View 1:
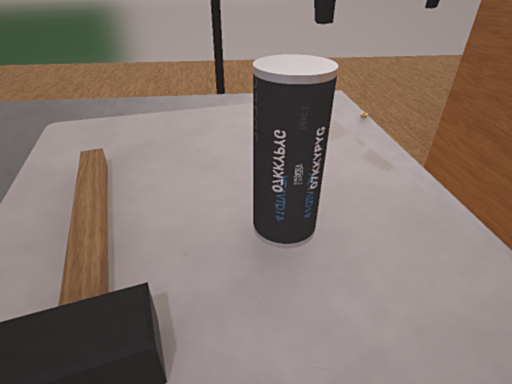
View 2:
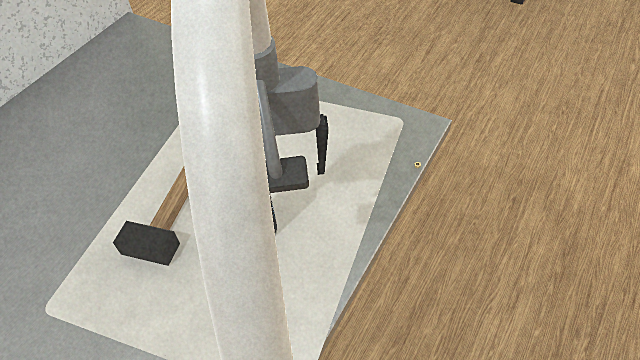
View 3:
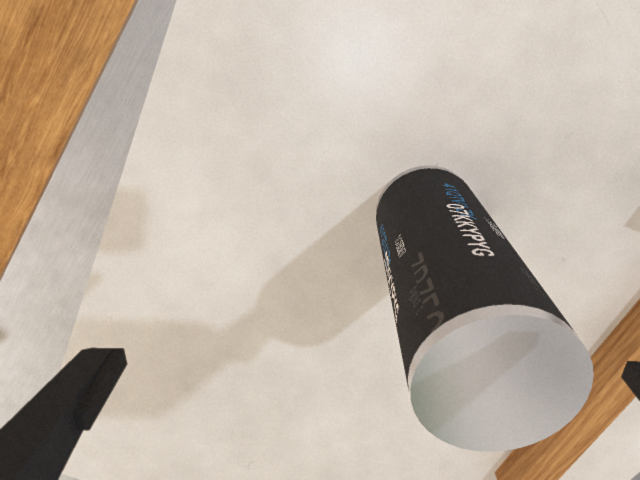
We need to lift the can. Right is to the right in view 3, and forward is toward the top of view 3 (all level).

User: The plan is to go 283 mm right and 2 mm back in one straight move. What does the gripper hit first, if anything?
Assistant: Nothing
